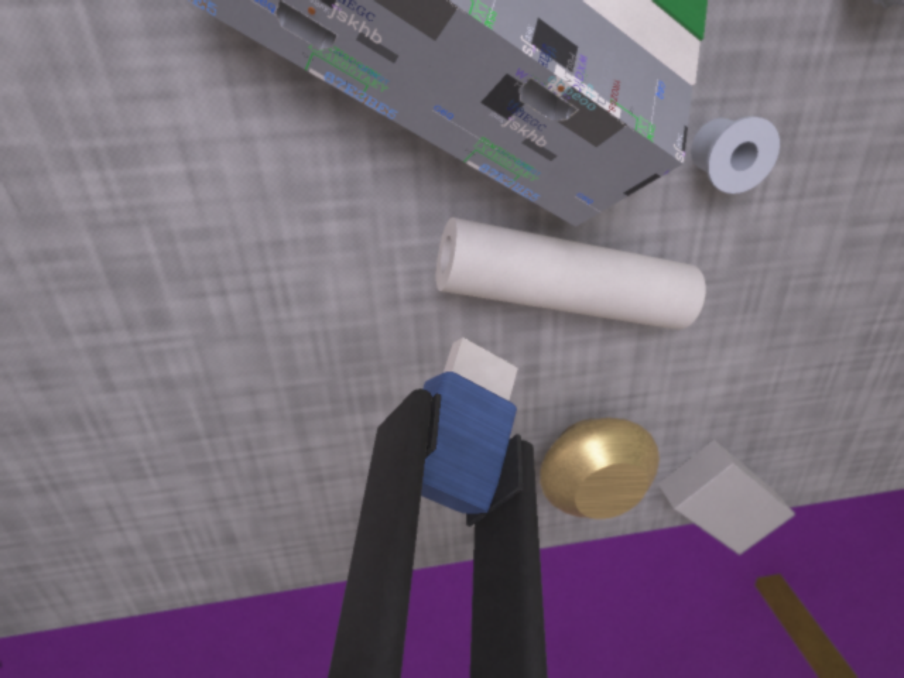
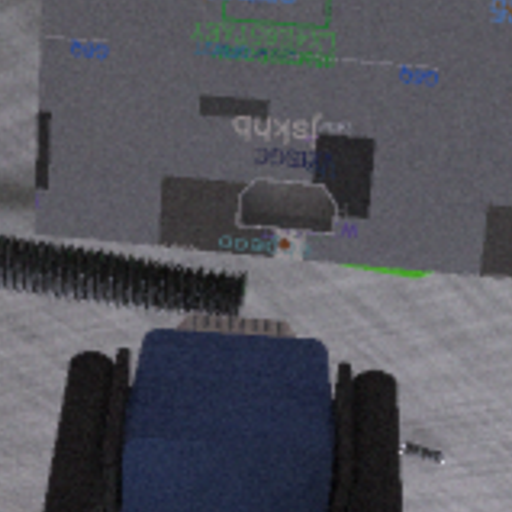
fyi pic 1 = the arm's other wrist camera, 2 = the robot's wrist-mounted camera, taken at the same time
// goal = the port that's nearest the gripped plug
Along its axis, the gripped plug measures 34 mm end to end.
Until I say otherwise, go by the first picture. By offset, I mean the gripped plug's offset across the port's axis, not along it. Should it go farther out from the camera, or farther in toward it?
Farther in toward the camera, 2 mm.

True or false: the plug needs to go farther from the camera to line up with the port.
False

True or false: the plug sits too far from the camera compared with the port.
True

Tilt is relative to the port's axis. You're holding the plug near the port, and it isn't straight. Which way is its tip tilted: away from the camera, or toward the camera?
away

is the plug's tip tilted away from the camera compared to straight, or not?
yes

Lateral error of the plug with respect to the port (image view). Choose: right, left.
Left

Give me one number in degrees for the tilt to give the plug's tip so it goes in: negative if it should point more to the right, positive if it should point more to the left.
+3.0°

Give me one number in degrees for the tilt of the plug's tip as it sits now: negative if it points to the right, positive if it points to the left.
-3.0°

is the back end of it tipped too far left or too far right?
left
